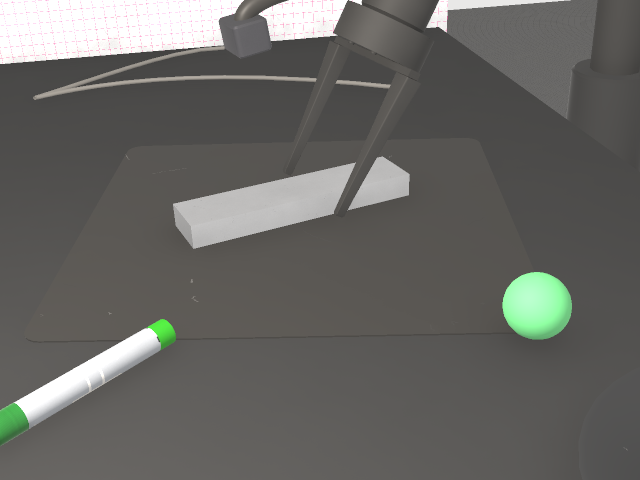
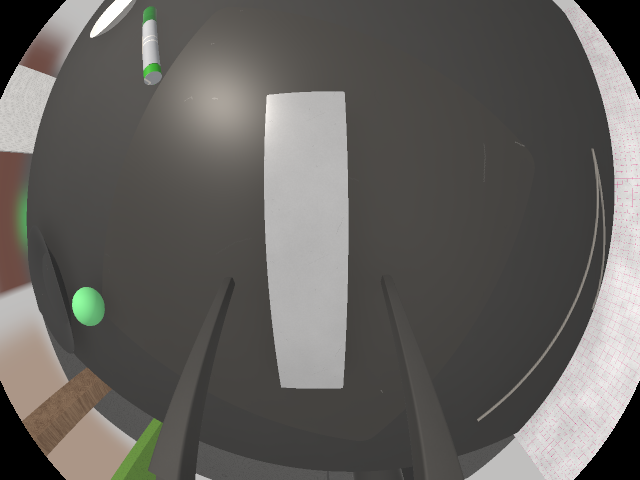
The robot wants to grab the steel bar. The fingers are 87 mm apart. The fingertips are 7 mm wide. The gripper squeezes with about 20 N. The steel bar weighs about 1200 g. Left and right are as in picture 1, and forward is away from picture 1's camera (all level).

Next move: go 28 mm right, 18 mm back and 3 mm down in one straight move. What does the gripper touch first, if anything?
The steel bar
